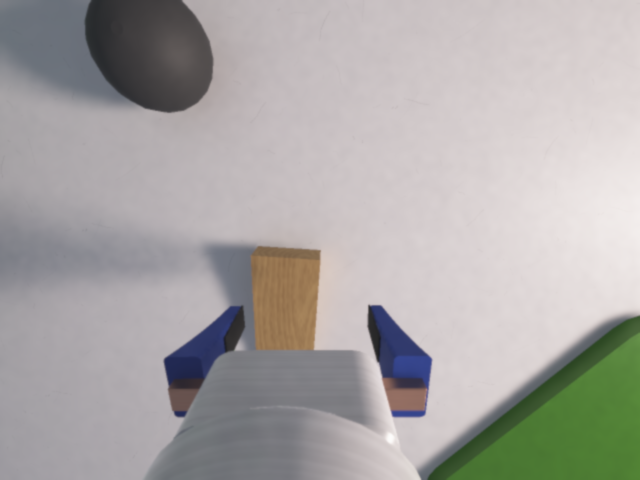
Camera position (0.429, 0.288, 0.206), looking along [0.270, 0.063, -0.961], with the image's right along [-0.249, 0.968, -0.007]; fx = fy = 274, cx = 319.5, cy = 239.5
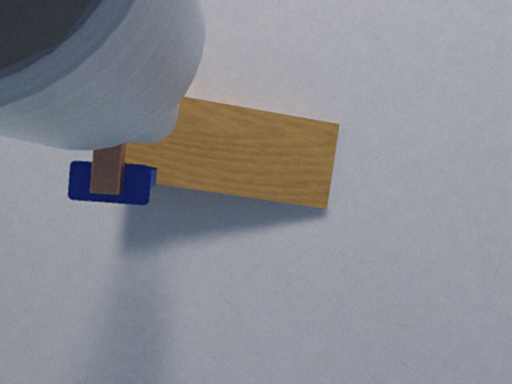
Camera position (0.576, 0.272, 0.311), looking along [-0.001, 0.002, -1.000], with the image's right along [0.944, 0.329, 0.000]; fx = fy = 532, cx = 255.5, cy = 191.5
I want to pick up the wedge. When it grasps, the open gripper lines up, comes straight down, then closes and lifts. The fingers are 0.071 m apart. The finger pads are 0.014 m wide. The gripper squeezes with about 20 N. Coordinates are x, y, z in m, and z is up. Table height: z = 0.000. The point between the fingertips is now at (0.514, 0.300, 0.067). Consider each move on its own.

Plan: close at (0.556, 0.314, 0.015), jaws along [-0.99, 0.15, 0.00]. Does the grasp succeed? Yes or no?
No

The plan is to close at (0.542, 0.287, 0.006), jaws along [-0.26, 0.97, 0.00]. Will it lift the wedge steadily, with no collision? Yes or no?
Yes

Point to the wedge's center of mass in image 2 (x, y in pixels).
(207, 147)

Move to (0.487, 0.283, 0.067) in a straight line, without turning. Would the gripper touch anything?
No.

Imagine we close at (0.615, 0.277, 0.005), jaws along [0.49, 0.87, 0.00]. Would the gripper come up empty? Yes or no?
Yes

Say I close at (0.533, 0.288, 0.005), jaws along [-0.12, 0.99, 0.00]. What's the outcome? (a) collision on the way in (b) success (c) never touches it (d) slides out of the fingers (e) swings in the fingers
b

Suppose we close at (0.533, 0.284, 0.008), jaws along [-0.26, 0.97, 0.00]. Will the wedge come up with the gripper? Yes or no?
Yes

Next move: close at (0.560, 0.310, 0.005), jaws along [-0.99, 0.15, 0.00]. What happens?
A finger hits the wedge on the way in.

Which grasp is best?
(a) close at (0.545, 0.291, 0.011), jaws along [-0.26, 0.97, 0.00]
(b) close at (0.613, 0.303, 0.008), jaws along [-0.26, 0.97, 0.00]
(a)

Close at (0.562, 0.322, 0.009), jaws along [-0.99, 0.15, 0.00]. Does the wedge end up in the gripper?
No.

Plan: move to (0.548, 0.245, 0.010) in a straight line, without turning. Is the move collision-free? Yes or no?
No

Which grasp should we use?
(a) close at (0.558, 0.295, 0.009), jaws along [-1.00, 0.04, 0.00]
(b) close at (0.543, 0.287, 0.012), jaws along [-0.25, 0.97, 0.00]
(b)

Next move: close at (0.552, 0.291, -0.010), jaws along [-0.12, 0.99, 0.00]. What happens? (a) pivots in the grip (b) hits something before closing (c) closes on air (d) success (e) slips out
b

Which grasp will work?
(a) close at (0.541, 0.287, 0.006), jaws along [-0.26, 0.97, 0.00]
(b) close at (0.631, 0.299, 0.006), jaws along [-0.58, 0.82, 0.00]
(a)
